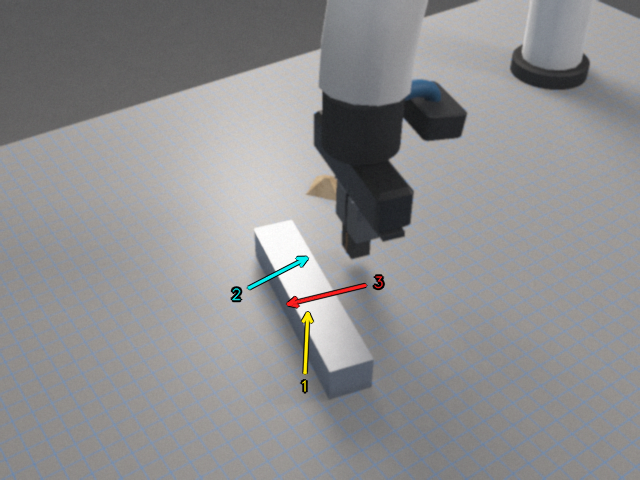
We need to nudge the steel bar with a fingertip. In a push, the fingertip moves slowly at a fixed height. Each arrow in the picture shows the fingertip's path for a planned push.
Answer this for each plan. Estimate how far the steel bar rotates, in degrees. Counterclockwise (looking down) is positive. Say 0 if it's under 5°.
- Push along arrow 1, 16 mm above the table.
11
